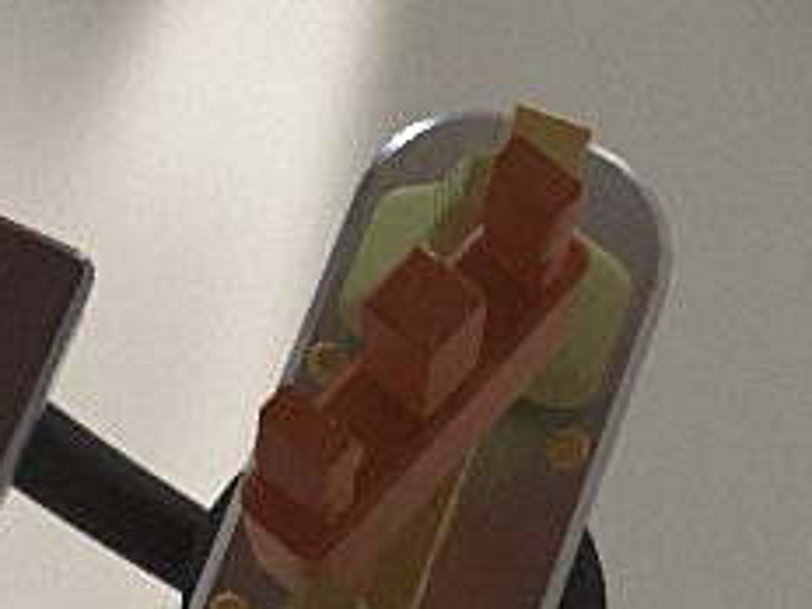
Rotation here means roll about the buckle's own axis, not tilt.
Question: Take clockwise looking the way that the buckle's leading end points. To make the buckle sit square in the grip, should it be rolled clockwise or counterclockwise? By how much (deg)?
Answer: clockwise, 21 degrees
